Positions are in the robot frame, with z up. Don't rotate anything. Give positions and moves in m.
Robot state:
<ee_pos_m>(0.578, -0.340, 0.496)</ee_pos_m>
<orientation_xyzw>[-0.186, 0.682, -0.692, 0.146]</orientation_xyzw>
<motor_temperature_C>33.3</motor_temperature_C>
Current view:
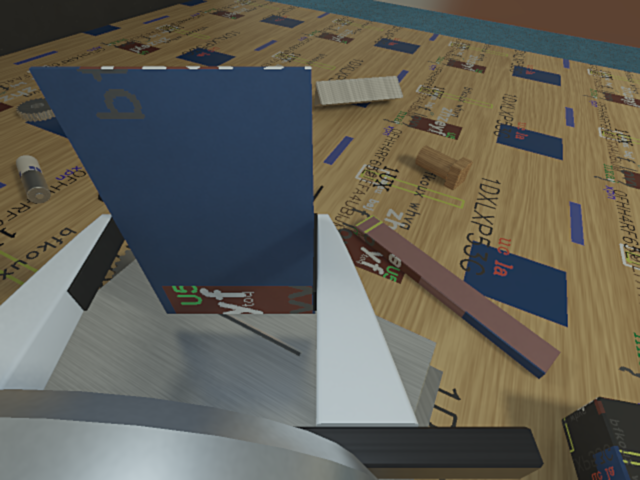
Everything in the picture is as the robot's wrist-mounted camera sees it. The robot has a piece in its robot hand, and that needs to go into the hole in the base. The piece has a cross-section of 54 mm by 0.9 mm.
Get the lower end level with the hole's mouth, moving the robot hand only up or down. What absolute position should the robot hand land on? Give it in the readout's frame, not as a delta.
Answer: (0.578, -0.340, 0.488)

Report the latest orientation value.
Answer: [-0.186, 0.682, -0.692, 0.146]
